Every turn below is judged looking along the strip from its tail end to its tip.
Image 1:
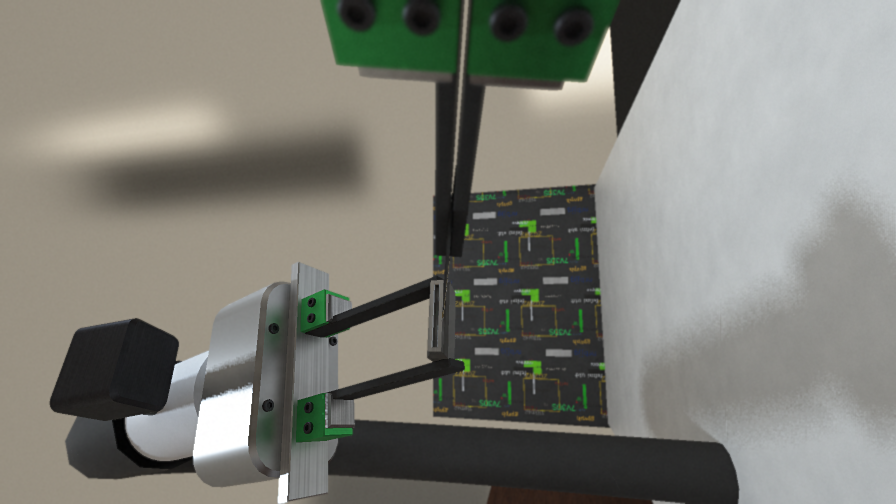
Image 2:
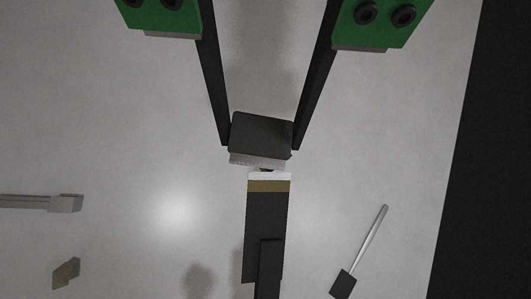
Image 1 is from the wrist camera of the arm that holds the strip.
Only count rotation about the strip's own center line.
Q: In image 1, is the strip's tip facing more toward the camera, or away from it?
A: Away
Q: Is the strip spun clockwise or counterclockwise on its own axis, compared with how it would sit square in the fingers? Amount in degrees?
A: 2° clockwise
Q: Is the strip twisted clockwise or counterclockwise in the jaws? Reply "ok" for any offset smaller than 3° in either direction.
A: ok
